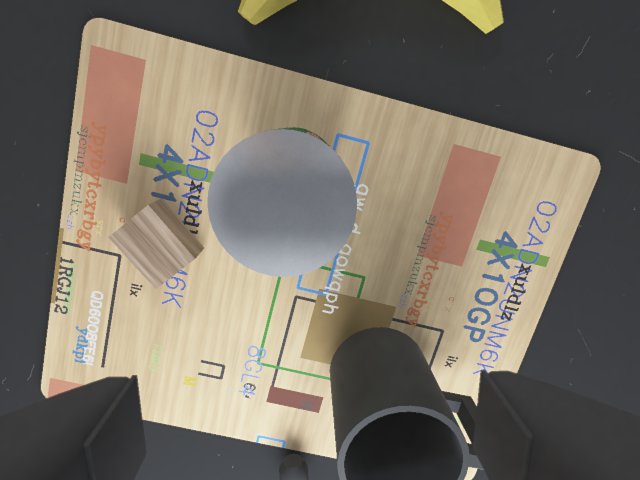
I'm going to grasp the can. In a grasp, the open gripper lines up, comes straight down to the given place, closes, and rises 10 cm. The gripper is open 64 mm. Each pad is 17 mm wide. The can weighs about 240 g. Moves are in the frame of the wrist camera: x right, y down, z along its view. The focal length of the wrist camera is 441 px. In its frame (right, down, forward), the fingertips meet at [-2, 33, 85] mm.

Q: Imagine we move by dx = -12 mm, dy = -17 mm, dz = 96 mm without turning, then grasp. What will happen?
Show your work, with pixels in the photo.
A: Open fingertips: [207, 279] and [364, 277]
Their height above the table: 118 mm
Way in: clear.
The fingers overlap it by 16 mm from their tips.
They only catch its edge, so the first finger pushes it aside.
Answer: A finger catches its edge, and pushes it aside.
